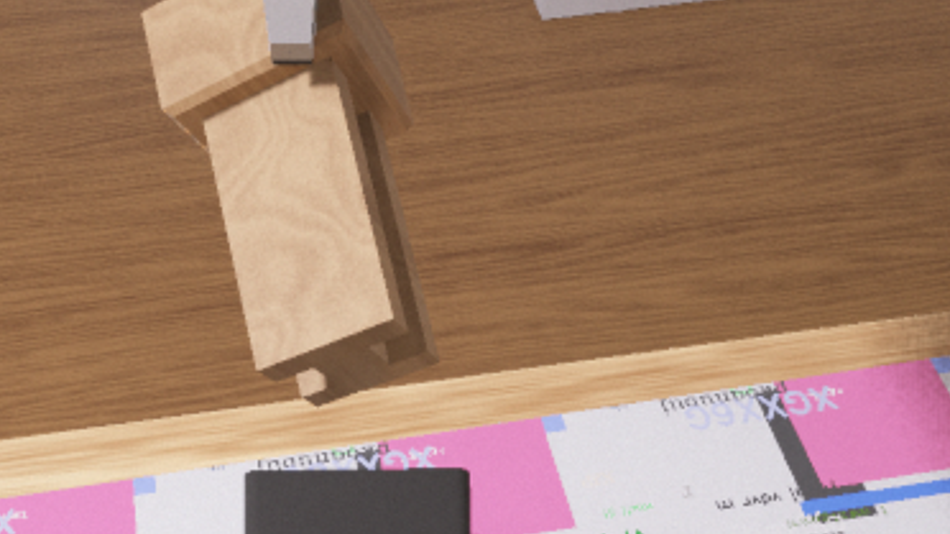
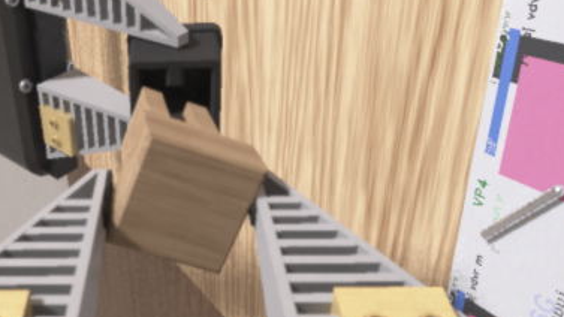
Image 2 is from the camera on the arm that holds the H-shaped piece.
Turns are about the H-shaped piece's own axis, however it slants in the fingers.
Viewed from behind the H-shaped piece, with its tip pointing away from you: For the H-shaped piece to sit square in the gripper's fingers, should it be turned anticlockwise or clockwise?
Anticlockwise
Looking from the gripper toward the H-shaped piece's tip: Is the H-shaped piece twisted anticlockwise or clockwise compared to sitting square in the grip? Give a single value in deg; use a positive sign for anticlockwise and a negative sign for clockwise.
-22
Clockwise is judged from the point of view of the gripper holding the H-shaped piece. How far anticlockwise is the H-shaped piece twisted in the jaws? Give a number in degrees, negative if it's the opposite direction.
-22
